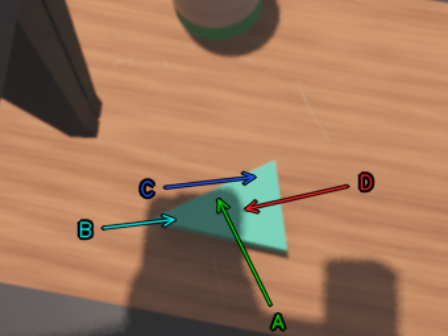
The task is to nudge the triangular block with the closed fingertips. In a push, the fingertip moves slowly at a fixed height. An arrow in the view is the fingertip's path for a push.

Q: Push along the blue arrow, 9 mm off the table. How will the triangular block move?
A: It slides, and turns clockwise by about 10° (seen from above).
